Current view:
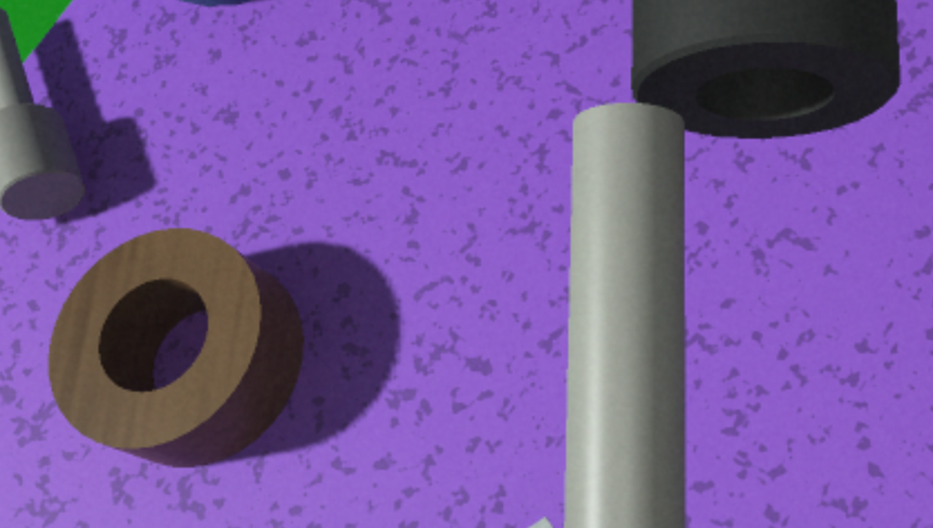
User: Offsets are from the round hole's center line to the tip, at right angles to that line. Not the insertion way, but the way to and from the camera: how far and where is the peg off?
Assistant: 2.8 mm too close to the camera
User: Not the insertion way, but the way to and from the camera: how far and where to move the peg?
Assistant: 2.8 mm farther from the camera
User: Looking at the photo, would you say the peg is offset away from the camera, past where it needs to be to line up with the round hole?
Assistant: No
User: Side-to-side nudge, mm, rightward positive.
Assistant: 9.1 mm
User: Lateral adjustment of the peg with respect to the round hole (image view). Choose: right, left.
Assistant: Right
